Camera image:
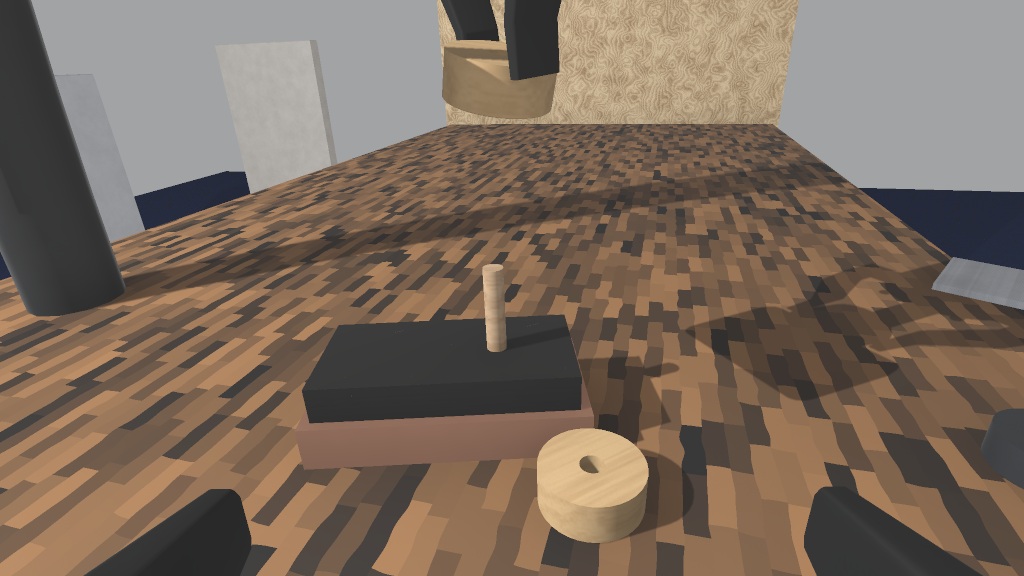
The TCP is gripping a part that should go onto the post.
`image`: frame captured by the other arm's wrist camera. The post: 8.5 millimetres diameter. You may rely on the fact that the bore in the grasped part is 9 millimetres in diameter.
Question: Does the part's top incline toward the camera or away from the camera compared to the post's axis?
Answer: toward
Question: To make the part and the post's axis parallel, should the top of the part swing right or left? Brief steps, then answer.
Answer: Lower end at (497,101)
10 mm back along its center line: (500,72)
If it were straight, that would be at (495,71)
The difference has a component of 4.2 px right
At about 2.88 px/mm, that's 4.2 / 2.88 = 1.5 mm
Its top leans asin(1.5 / 10) = 9° that way, so its lower end points left
So: left
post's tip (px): (492,267)
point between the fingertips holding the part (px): (506,74)
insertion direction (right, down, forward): [0.03, 0.91, 0.41]
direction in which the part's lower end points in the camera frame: [-0.12, 0.82, 0.57]
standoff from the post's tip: 63.1 mm
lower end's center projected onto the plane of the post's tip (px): (504,265)
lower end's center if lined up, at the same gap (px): (484,102)
